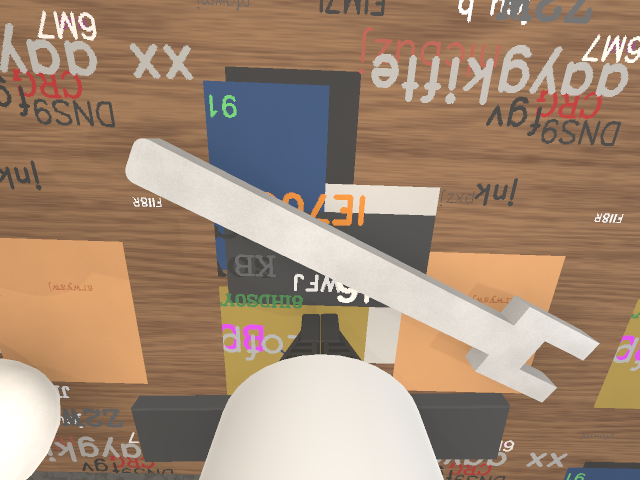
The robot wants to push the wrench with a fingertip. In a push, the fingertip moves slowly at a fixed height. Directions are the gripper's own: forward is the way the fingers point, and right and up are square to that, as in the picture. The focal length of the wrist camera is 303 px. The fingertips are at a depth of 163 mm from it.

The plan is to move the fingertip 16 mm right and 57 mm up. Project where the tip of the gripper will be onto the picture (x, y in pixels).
(352, 216)

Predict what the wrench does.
It slides, and turns clockwise by about 20° (seen from above).

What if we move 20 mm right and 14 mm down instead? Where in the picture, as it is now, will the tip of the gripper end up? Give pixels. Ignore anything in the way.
(356, 341)

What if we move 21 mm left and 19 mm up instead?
(280, 289)

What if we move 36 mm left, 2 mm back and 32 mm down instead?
(257, 371)
